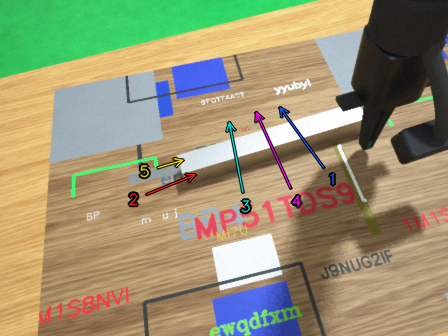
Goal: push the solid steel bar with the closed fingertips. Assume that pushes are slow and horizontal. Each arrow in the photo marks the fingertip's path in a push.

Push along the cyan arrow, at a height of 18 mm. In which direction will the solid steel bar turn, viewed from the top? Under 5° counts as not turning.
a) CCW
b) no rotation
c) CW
c
